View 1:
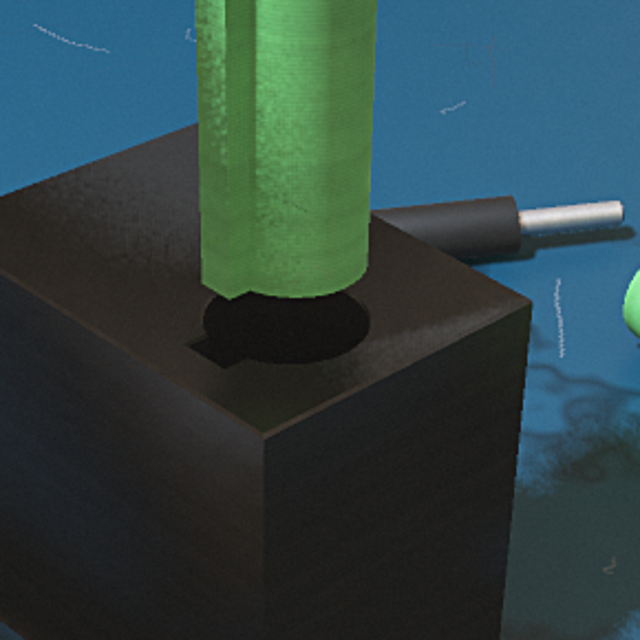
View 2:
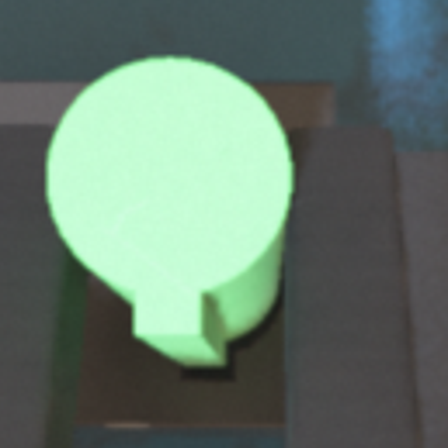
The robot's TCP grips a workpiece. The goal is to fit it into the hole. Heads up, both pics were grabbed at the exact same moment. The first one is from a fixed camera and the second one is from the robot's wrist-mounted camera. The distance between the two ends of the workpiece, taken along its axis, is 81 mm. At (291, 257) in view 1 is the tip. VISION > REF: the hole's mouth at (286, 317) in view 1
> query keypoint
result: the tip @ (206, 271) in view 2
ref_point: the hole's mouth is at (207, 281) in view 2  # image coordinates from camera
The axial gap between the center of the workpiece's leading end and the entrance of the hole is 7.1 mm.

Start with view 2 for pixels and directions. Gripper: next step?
Shift the workpiece 1 mm toward the bottom of the picture. Then slide it straight in.
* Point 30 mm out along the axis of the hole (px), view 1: (288, 51)
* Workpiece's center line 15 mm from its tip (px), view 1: (292, 125)
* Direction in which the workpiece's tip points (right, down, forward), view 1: [-0.09, 0.75, 0.65]
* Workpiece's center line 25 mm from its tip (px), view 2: (198, 251)
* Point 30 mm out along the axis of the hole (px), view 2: (198, 260)
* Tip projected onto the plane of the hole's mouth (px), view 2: (207, 276)
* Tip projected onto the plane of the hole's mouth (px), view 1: (291, 316)
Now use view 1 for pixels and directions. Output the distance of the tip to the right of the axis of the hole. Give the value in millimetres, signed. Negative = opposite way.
1
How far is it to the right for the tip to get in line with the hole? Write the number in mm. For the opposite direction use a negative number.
-1
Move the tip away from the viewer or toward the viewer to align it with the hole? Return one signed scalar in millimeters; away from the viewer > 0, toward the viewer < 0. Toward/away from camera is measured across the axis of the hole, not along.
0
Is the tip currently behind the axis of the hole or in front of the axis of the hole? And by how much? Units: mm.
0 mm
